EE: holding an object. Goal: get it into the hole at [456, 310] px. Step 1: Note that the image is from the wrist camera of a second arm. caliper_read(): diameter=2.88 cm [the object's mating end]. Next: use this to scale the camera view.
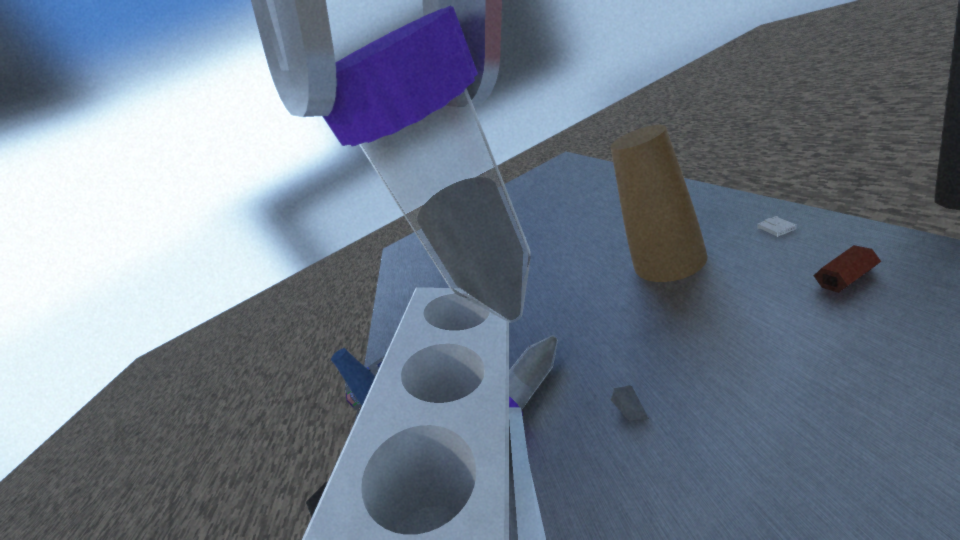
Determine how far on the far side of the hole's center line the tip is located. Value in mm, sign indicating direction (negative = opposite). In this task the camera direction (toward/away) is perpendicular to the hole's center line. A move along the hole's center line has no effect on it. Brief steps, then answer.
Tip at (513, 314), hole at (456, 310)
Gap along the axis ≈ 14.6 mm
Pushed straight in, it lands at (512, 346)
Its miss has a component of 36.0 px nearer to the camera
Scale that way ≈ 1.44 px/mm
Offset = 36.0 / 1.44 = 25.0 mm
Answer: -25.0

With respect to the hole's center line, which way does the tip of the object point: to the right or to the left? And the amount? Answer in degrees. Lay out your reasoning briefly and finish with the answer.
Tip at (513, 314)
50 mm back along its center line: (457, 204)
If it were straight, that would be at (518, 178)
The difference has a component of 61.8 px to the left
At about 3.39 px/mm, that's 61.8 / 3.39 = 18.2 mm
Its back end leans asin(18.2 / 50) = 21° that way, so its tip points to the right
Answer: right, 21 degrees

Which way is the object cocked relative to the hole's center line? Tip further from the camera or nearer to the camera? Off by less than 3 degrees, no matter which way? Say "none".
further
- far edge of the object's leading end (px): (511, 307)
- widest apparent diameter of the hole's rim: 66 px
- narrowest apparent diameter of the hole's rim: 37 px
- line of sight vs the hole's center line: 56 degrees
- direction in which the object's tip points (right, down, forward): [0.37, 0.70, 0.61]
